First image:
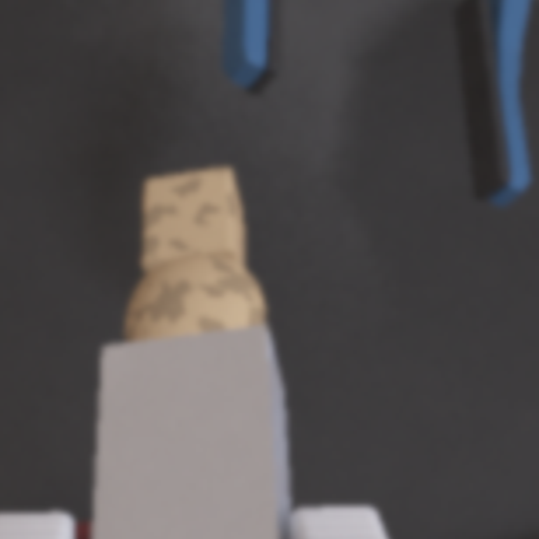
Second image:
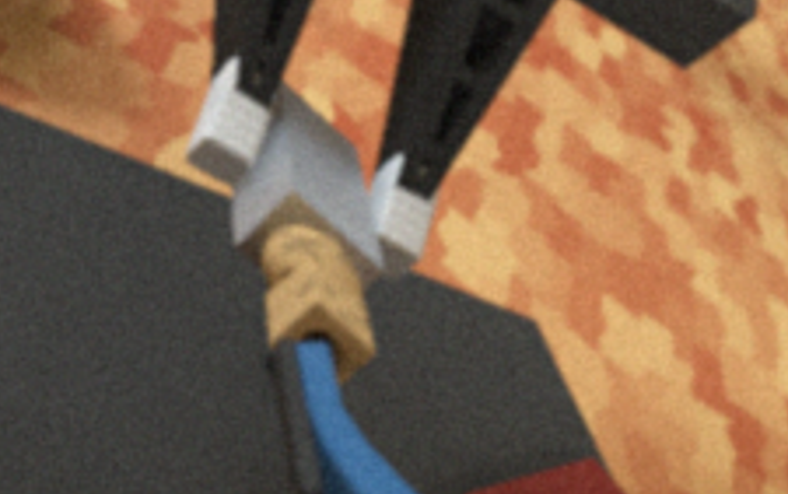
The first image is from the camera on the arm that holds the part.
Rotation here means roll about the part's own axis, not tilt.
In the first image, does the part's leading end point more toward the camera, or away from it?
Away
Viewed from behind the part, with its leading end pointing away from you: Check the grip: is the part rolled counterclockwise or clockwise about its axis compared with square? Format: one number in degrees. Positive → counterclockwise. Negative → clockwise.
11
